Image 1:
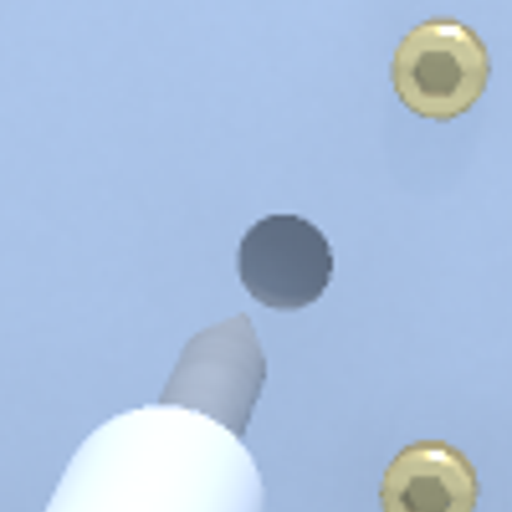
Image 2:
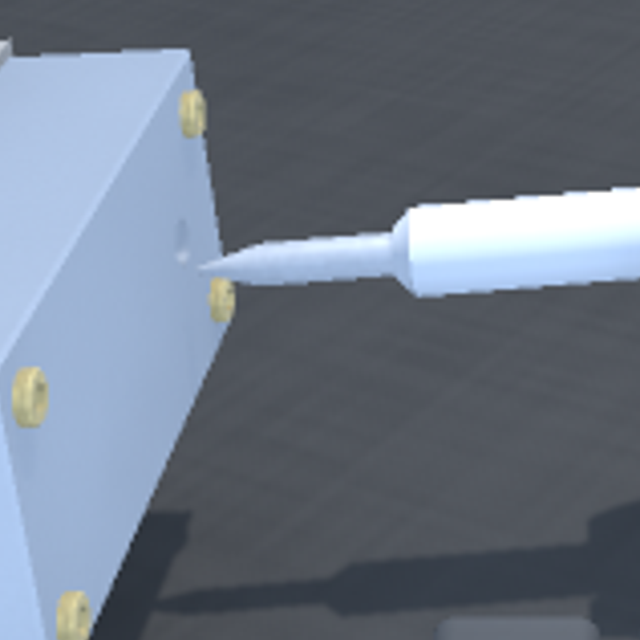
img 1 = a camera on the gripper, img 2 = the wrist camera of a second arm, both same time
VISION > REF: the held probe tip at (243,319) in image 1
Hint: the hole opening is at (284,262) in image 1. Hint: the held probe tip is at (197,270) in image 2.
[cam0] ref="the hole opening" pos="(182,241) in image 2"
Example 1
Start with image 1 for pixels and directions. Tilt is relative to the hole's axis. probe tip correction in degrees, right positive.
5.2

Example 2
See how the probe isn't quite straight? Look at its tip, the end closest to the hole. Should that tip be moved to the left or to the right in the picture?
Right

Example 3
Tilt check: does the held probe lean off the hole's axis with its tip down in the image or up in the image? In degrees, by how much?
up, 0.2°

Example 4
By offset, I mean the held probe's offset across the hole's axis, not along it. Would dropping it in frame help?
No

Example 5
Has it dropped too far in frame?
Yes
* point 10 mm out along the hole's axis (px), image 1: (238,330)
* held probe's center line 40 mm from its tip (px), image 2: (567,239)
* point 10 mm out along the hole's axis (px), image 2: (272,237)
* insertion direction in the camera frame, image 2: [-0.99, 0.05, 0.09]
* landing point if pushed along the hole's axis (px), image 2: (181,270)
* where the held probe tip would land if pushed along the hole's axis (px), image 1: (251,307)

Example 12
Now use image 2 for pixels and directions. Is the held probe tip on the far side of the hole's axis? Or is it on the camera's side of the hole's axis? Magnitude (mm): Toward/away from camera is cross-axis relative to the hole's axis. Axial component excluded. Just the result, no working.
0 mm

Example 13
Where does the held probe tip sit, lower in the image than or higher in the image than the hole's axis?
lower

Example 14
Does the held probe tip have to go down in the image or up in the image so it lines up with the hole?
up
